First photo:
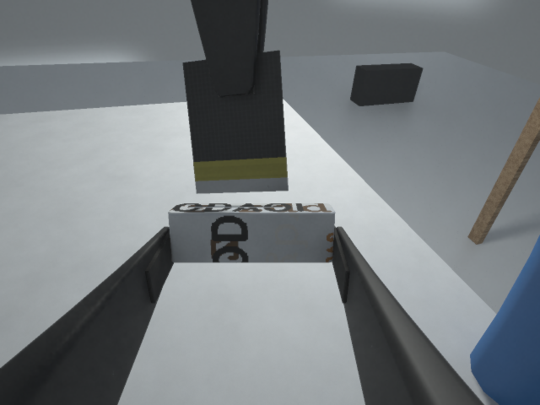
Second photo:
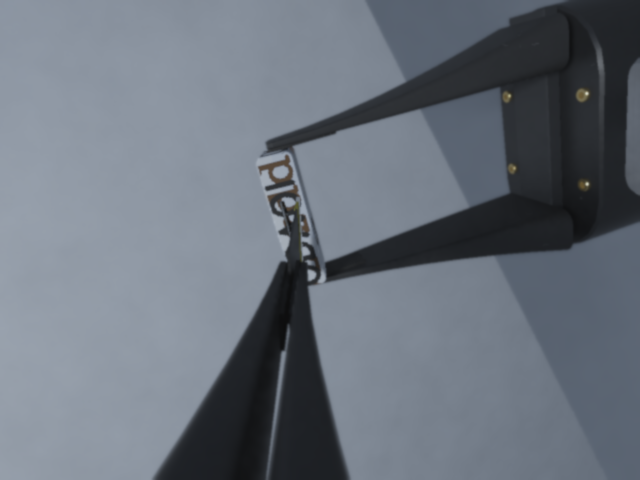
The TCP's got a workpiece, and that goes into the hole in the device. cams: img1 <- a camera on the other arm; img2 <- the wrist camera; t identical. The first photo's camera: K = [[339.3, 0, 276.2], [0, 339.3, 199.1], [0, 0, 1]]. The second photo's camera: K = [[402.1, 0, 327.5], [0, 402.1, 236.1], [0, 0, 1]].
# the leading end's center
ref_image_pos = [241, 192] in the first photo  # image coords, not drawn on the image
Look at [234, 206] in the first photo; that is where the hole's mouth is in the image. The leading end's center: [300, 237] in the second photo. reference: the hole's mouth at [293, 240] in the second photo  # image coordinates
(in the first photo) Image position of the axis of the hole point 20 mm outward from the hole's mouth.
[233, 143]
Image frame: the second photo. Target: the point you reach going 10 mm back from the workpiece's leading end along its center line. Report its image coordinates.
[298, 250]
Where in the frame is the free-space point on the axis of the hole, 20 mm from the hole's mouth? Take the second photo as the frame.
[291, 263]
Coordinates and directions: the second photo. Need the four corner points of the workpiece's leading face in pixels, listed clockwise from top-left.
[296, 197], [299, 197], [303, 273], [300, 273]
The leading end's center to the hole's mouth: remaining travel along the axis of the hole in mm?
5.4 mm
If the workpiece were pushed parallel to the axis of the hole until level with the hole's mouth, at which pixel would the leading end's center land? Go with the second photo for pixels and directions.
[300, 231]
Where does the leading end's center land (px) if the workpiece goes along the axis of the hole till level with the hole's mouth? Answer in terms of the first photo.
[241, 209]
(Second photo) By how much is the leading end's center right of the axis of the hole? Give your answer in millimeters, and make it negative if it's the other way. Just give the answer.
2.3
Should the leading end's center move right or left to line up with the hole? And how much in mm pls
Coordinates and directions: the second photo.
2.3 mm left
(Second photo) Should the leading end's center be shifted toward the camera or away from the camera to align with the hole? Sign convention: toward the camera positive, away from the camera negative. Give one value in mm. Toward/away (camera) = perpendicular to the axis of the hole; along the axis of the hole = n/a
-3.5
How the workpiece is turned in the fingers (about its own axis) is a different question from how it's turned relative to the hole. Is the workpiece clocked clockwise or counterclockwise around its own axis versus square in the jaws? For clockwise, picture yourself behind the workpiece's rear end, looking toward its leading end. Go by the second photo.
counterclockwise
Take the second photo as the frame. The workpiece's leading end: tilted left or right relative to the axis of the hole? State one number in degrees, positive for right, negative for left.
2
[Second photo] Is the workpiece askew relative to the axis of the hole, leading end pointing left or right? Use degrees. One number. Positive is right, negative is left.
2
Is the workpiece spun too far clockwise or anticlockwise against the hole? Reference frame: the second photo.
clockwise
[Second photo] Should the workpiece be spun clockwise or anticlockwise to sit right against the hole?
anticlockwise
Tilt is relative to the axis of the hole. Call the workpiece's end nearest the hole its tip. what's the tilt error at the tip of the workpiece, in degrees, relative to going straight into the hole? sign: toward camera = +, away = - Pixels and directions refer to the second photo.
+5°
